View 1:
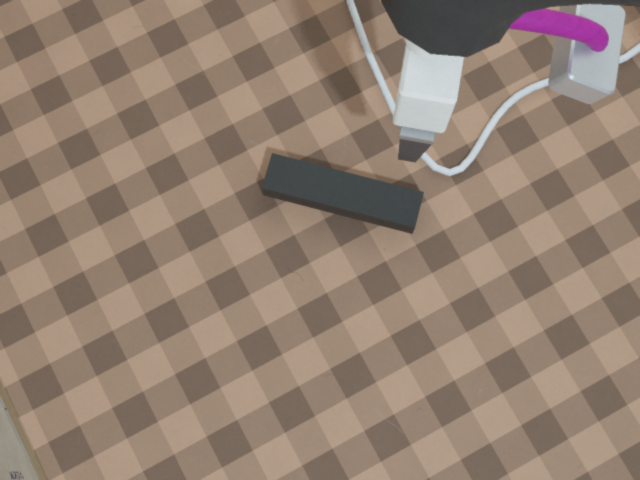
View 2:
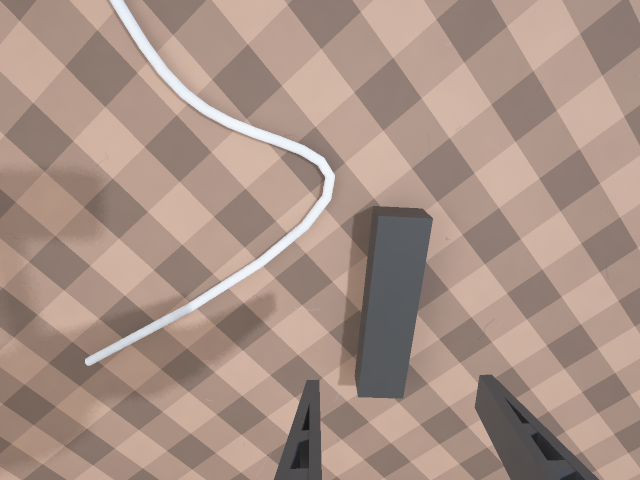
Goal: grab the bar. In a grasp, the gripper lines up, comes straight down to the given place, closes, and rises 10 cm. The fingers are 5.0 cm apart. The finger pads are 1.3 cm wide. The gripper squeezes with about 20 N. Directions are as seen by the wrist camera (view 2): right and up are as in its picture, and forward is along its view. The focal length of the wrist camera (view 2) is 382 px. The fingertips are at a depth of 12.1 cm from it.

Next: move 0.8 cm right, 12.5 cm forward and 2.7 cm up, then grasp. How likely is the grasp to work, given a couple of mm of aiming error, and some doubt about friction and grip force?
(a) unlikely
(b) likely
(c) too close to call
a

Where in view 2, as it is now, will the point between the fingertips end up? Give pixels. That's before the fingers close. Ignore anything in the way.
(371, 273)
